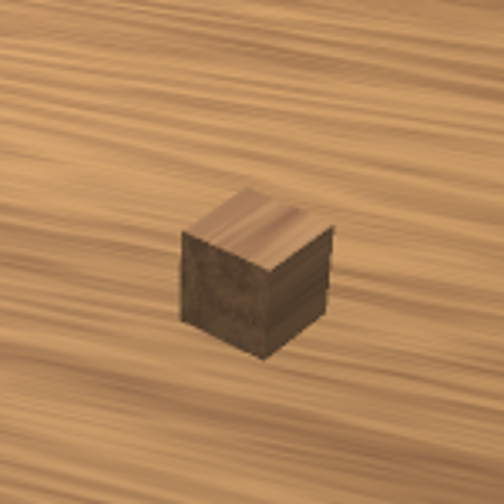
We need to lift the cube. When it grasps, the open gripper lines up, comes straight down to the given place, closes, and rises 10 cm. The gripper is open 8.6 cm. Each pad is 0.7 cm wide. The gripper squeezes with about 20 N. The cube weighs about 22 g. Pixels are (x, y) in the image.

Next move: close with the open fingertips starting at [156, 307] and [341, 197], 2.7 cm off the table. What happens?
It's held firmly, and lifts cleanly.
